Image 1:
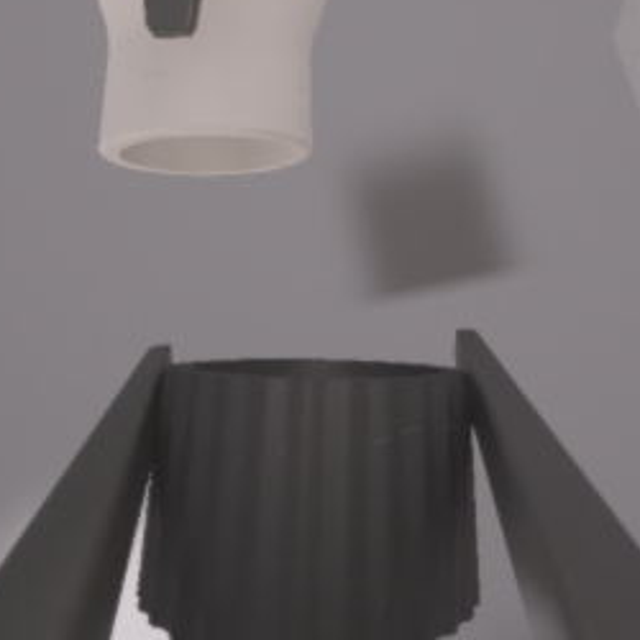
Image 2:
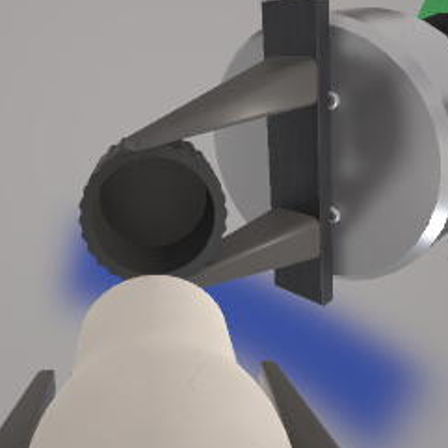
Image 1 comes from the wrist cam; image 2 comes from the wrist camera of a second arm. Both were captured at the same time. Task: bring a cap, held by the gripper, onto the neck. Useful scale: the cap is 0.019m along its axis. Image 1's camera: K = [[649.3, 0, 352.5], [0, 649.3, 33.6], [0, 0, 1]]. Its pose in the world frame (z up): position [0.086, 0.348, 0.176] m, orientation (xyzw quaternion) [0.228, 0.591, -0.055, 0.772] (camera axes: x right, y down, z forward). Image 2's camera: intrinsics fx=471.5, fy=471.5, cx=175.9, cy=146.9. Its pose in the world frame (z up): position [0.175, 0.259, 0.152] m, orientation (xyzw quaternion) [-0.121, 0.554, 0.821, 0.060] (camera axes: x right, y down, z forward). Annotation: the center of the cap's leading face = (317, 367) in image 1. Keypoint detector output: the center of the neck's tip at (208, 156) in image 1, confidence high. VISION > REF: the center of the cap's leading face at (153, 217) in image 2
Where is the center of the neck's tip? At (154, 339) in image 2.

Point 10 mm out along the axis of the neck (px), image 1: (205, 238)
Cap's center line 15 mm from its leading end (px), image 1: (311, 532)
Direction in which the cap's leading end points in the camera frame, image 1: [0.02, -0.92, 0.40]
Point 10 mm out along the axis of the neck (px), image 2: (152, 307)
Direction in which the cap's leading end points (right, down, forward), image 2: [0.05, 0.18, -0.98]
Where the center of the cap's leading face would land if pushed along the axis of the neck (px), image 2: (157, 272)
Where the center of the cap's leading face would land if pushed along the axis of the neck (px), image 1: (313, 149)
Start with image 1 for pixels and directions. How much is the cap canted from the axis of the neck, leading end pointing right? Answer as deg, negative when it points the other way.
+4
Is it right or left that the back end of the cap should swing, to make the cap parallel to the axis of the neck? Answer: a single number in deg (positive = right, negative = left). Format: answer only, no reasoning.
+4
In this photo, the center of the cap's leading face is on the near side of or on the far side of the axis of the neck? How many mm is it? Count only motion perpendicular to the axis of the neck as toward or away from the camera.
Near side, 3.1 mm
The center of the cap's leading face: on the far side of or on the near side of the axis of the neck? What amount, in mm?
Near side, 3.1 mm
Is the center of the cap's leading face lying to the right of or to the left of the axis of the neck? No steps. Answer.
Right
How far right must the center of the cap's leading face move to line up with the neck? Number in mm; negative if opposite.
-13.1
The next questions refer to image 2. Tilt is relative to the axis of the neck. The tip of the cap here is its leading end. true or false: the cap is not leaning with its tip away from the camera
true
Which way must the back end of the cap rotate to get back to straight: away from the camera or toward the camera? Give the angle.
Toward the camera, 4°
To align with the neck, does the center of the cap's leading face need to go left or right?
Left
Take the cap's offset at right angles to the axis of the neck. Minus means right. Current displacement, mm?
-1.3 mm
